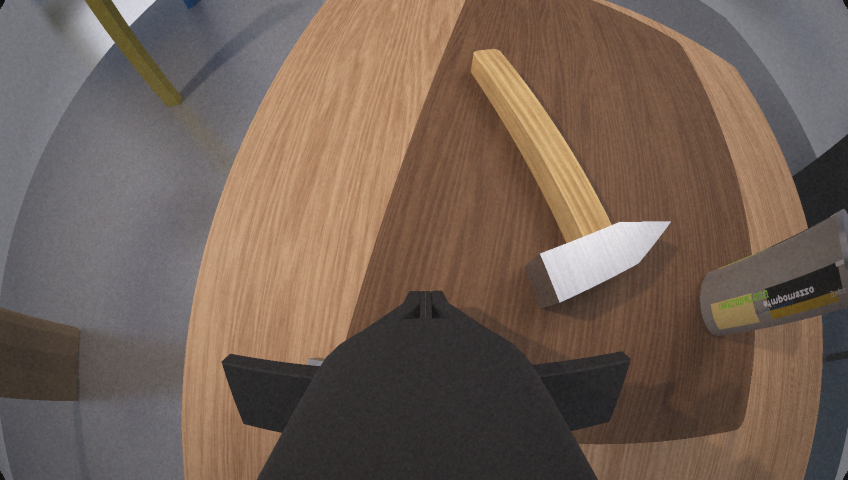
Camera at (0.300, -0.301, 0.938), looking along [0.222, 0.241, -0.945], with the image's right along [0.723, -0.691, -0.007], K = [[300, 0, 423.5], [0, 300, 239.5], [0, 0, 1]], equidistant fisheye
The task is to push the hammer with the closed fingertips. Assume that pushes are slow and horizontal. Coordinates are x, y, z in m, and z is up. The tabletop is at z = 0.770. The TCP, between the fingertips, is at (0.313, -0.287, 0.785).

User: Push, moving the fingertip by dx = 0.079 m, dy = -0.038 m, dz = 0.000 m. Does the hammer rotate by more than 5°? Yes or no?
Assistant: No
